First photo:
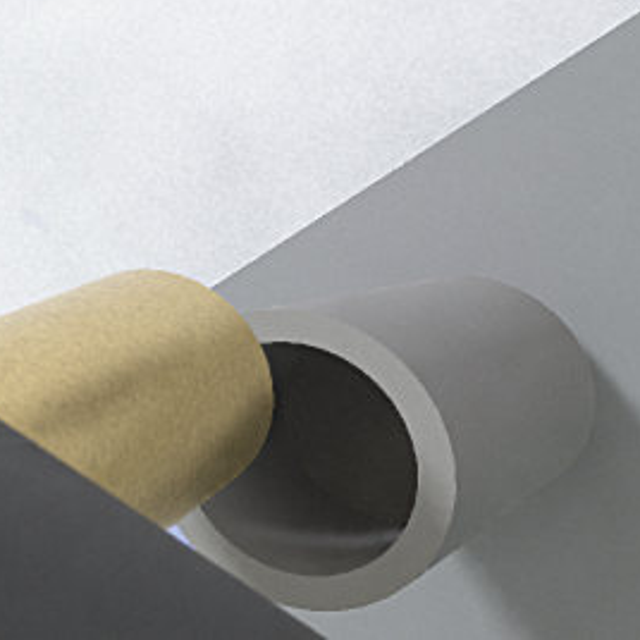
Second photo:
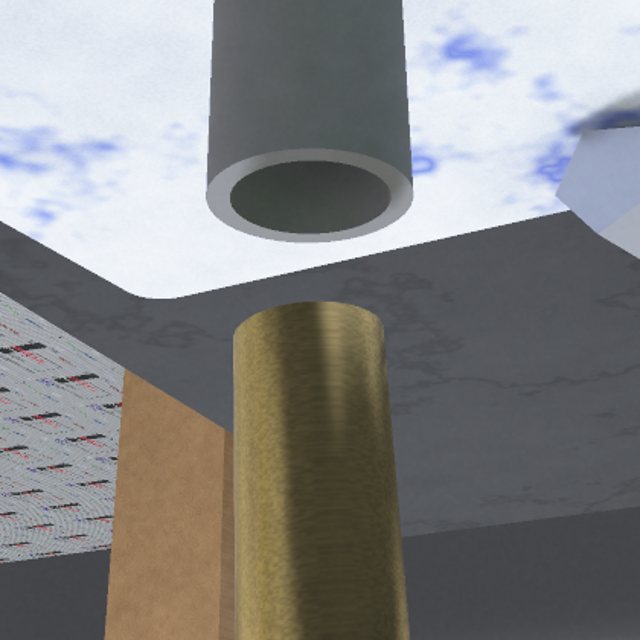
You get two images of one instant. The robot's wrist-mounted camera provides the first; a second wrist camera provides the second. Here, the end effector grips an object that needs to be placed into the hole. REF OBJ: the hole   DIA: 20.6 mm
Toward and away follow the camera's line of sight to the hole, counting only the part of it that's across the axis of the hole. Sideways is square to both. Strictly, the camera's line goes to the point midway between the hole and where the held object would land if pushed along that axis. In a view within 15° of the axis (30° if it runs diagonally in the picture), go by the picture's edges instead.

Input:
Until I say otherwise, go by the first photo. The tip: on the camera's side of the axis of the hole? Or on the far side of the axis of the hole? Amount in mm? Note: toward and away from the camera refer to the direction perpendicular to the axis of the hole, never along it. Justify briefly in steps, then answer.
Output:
The first photo: tip at x=155, y=381, hole at x=293, y=457
The second photo: tip at x=309, y=335, hole at x=311, y=199
Let g be the gap along the axis, d the offset away from the first photo's camera, and s the offset downward in the first photo
s ≈ -9.5 mm
In the first photo it looks 7.1 mm out along the axis: 0.33 g + 0.94 d + 0.08 s = 7.1
In the second photo it looks 17.8 mm out along the axis: 0.89 g + 0.16 d - 0.43 s = 17.8
Solving: g = 14.8 mm, d = 3.2 mm
Answer: 3.2 mm to the far side
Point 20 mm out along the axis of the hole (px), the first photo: x=215, y=490
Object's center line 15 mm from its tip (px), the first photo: x=90, y=417
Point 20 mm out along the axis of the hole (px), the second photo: x=312, y=346
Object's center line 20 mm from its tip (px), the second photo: x=316, y=485
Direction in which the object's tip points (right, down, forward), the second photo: [-0.14, -0.83, 0.53]
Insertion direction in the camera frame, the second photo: [-0.09, -0.88, 0.46]
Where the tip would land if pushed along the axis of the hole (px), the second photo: x=308, y=233
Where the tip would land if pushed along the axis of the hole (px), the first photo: x=216, y=366
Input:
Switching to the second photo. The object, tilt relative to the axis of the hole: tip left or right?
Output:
Left
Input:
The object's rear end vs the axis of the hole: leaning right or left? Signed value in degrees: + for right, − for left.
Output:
+2
